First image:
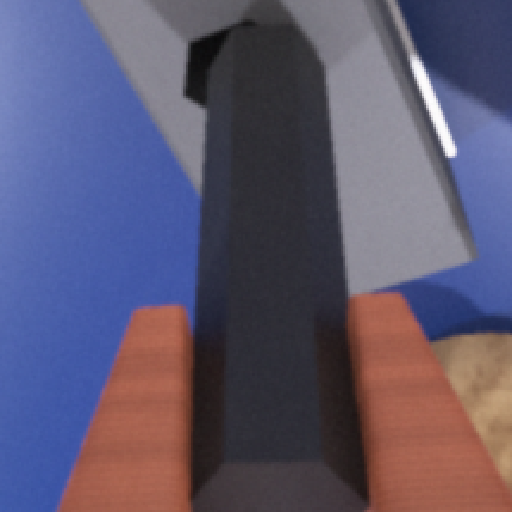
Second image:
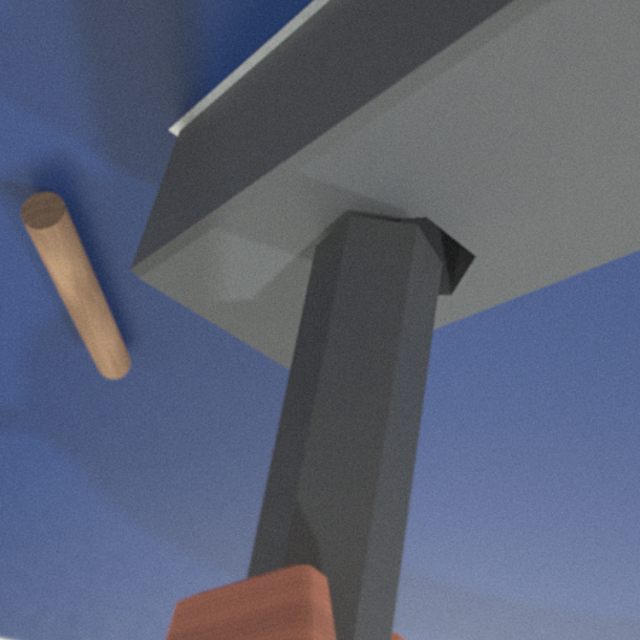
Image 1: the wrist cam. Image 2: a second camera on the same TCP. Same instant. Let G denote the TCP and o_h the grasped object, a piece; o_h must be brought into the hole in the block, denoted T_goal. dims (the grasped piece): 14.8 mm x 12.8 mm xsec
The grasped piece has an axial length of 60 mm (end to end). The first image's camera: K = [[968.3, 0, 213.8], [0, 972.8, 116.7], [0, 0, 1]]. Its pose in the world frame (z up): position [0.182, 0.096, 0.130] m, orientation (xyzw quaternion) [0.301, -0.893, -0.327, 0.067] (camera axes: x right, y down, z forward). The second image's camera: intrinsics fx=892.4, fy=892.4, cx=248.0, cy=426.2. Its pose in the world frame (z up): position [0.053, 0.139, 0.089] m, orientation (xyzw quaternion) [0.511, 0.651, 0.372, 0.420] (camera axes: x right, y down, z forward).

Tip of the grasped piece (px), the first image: [266, 67]
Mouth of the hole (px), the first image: [241, 74]
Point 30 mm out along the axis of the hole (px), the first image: [248, 236]
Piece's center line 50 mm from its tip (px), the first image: [273, 402]
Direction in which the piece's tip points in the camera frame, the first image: [0.03, -0.62, 0.79]
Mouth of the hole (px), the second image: [404, 259]
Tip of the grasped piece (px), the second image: [378, 254]
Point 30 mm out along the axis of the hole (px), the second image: [358, 489]
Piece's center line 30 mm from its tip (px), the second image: [337, 492]
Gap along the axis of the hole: 1.4 mm
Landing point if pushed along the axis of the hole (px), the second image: [380, 245]
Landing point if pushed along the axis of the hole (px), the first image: [265, 62]

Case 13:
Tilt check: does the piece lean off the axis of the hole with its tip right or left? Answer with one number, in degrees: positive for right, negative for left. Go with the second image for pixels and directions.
-2

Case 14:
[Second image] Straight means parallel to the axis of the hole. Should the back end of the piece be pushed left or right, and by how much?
Left, 2°

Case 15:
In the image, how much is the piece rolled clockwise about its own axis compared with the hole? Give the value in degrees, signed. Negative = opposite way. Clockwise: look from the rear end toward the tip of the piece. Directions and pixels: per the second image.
+20

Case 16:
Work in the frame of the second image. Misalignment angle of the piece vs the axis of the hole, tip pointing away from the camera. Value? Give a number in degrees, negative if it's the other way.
-1

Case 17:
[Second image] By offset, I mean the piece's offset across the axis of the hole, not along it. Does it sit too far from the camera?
No.

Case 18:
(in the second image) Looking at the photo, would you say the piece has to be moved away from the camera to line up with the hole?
Yes

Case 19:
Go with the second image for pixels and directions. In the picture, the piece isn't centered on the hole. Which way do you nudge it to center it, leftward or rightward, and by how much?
Rightward, 3.1 mm

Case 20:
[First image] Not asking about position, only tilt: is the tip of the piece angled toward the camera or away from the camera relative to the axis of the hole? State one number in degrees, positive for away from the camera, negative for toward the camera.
-1

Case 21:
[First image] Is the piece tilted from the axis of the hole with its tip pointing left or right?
Right

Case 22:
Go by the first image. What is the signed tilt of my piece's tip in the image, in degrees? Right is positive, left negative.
2°
